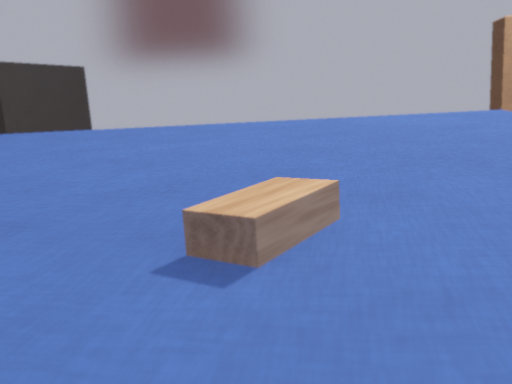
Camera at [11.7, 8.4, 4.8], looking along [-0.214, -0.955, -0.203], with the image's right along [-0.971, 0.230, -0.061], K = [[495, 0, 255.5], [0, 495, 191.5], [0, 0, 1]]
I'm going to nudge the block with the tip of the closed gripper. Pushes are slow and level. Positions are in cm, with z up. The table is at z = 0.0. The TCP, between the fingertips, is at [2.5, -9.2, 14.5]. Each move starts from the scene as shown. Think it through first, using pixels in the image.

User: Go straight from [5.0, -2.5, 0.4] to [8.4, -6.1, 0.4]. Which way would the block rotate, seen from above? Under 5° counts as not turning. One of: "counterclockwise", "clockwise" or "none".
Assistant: Center of mass: [269, 214]
Path: [423, 252] to [261, 232]
Looking along the push, its line passes 1.0 cm left of the center of mass.
Pushing on the left turns it clockwise.
Answer: clockwise

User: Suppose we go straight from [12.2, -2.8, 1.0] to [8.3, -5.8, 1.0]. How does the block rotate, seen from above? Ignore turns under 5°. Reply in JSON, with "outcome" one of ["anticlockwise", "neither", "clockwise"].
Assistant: Center of mass: [269, 214]
Path: [135, 266] to [267, 216]
Looking along the push, its line passes 0.8 cm right of the center of mass.
Pushing on the right turns it counterclockwise.
Answer: {"outcome": "anticlockwise"}
